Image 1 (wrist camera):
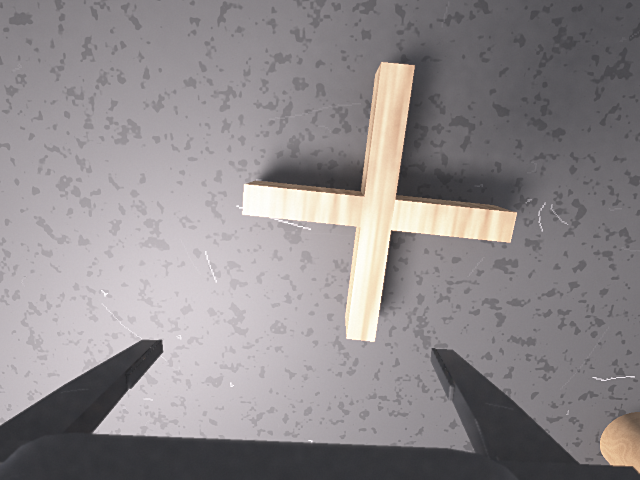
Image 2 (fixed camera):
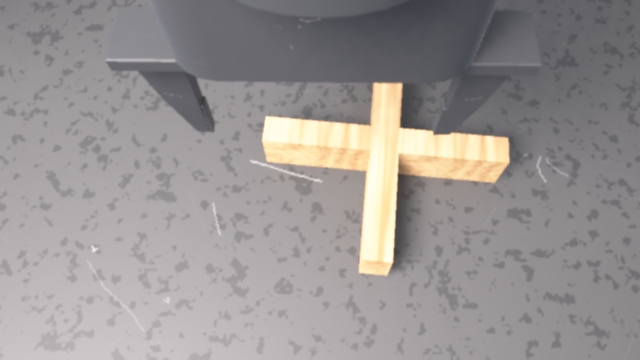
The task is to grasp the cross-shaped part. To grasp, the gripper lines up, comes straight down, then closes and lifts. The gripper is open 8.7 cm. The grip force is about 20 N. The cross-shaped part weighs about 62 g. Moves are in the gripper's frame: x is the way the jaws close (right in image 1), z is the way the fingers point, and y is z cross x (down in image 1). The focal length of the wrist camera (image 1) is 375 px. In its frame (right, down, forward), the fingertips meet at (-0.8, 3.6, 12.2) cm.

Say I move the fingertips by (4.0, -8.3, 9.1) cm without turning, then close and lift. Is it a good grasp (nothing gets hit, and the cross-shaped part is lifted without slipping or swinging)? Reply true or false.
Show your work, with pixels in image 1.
Open fingertips: (306, 111) and (478, 112)
Their height above the table: 0.9 cm
Way in: clear.
The fingers overlap it by 1.8 cm from their tips.
Width at the pads: 1.4 cm
Once gripped, the pads press on it about 5° from head-on.
Weight: about 62 g
Center of mass: (374, 209), 4.9 cm horizontally from the middle of where it's gripped
The pads can hold that.
Answer: true
